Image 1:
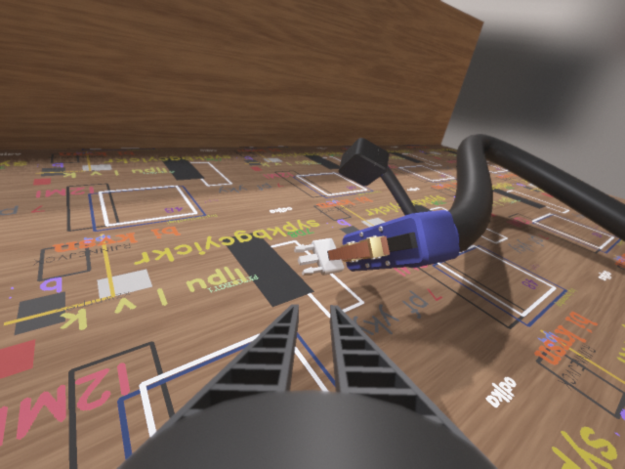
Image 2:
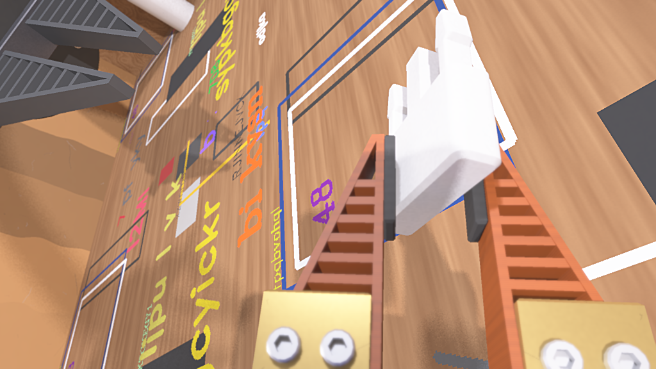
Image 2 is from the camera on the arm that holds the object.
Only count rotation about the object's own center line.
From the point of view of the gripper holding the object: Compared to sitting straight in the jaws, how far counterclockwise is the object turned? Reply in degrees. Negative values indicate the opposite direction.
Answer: -24.9
